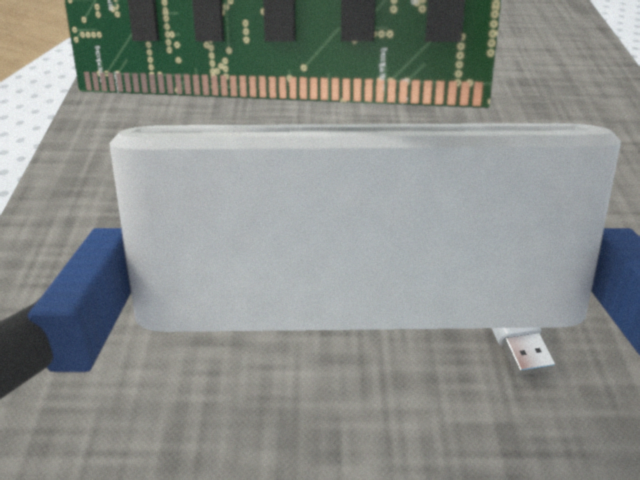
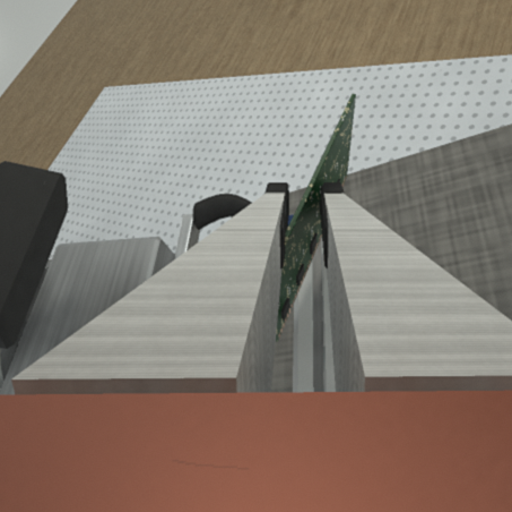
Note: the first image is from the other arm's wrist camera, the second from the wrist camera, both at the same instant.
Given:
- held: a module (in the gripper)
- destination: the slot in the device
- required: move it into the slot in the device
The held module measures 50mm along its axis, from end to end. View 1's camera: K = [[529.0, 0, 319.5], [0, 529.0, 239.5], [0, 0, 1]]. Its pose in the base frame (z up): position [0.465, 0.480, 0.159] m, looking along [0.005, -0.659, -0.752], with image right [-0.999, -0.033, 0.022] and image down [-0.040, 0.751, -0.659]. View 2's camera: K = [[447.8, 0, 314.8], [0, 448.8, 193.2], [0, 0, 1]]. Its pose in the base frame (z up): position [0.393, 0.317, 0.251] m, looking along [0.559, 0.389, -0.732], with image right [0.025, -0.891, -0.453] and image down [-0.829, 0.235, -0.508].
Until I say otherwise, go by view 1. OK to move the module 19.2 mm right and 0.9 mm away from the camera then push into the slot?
Not yet. Roll the module 21 degrees counterclockwise, as seen from its tail end. Then make that move, and slide it straight in.

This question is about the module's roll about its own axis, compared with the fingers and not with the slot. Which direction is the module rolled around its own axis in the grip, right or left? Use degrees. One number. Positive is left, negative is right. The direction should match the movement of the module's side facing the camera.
+21

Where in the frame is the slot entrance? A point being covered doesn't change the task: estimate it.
[360, 129]

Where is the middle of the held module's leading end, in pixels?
[258, 98]

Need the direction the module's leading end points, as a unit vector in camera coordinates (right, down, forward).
[0.00, 0.93, 0.36]

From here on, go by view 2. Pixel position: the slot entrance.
[317, 297]

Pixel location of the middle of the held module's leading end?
[314, 248]

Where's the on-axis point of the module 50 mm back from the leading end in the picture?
[316, 173]

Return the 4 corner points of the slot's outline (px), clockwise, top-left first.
[311, 210], [320, 210], [325, 413], [313, 413]

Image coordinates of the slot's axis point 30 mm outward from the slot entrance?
[319, 263]

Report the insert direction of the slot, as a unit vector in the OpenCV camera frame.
[-0.01, 0.59, 0.81]

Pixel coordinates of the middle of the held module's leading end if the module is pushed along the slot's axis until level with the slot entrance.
[314, 255]

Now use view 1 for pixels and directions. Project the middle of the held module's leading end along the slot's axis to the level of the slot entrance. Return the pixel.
[259, 130]

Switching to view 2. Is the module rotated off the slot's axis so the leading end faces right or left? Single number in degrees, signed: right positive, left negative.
0
